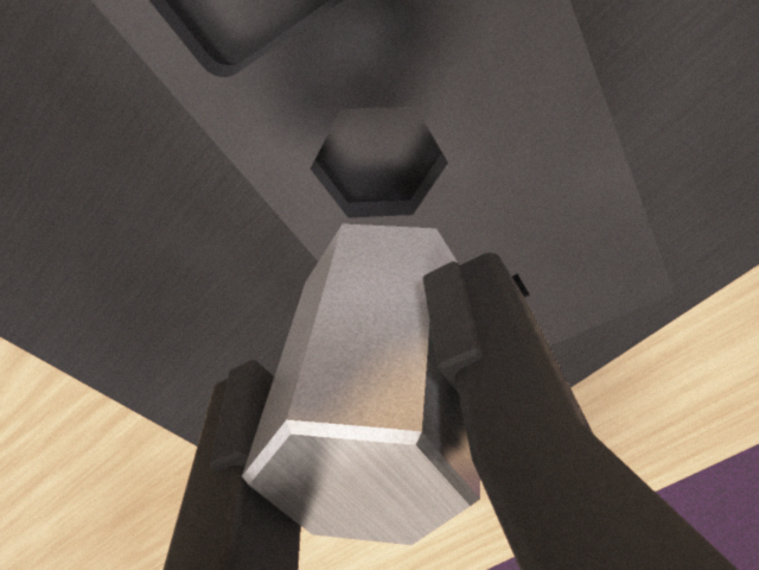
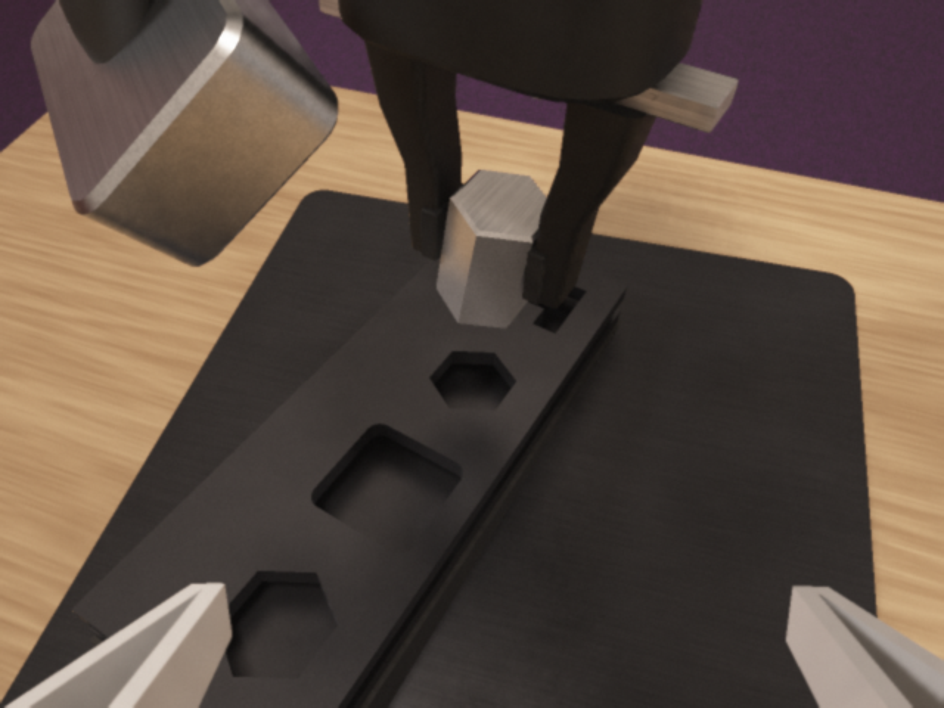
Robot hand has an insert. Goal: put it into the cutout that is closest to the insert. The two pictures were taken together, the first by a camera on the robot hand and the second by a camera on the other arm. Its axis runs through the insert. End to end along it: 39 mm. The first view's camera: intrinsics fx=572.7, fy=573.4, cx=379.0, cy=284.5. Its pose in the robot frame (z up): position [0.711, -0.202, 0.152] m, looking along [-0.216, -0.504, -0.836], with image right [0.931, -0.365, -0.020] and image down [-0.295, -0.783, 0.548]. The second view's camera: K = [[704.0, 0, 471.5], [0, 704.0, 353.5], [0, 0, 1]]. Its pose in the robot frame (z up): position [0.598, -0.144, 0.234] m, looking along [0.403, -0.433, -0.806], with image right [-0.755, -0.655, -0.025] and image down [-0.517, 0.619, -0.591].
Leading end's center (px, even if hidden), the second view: [482, 295]
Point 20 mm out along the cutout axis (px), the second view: [475, 339]
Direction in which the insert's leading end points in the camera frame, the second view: [-0.14, 0.57, 0.81]
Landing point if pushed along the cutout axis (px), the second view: [476, 378]
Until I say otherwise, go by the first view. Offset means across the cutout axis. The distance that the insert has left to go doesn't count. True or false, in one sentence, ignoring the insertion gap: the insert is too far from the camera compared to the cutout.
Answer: True, it is too far from the camera.
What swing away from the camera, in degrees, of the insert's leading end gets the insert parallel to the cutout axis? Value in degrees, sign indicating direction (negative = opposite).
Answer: 1
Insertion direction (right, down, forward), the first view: [-0.05, -0.64, 0.77]
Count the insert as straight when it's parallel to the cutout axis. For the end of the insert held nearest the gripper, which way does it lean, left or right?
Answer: left
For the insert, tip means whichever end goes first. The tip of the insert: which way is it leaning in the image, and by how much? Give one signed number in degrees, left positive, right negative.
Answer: -10°
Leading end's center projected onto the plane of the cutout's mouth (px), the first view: [379, 171]
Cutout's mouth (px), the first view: [379, 165]
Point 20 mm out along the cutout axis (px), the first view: [384, 215]
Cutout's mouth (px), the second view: [472, 379]
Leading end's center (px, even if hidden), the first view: [390, 283]
